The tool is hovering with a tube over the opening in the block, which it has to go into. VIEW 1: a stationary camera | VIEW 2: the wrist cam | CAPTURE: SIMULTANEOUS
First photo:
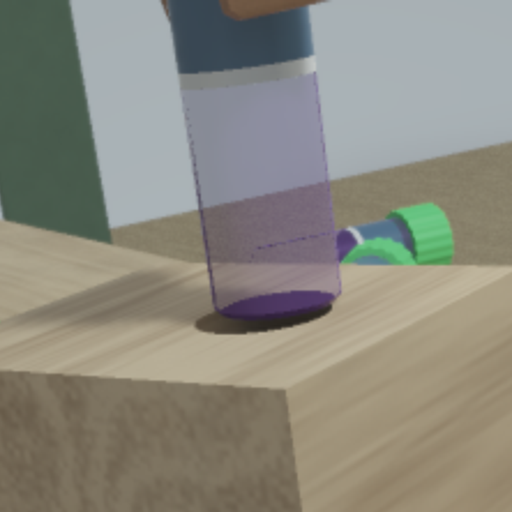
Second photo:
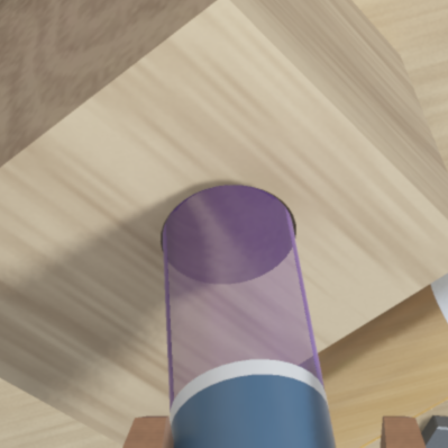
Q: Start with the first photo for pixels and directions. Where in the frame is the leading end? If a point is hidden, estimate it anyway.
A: [278, 304]

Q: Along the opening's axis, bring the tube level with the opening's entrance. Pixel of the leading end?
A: [279, 312]

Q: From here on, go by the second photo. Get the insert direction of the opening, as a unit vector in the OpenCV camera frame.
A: [-0.15, -0.60, 0.78]

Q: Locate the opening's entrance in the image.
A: [229, 236]

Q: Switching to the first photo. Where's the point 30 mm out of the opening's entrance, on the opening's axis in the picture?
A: [234, 106]

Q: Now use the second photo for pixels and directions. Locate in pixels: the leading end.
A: [227, 229]

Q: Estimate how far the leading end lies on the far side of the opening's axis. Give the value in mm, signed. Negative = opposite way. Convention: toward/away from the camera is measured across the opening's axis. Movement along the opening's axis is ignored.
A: -2.6

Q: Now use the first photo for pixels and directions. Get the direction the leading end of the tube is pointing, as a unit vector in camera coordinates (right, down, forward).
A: [0.12, 0.92, 0.38]

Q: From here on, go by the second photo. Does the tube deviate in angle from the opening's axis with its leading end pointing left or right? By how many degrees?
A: 0°

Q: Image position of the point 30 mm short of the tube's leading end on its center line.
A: [247, 395]

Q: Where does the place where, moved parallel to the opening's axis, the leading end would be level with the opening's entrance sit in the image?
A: [227, 224]

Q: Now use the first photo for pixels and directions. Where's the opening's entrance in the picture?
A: [263, 315]

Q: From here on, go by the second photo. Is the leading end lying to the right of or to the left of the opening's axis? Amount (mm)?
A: Left, 0.1 mm

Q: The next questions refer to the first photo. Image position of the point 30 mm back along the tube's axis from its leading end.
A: [250, 95]
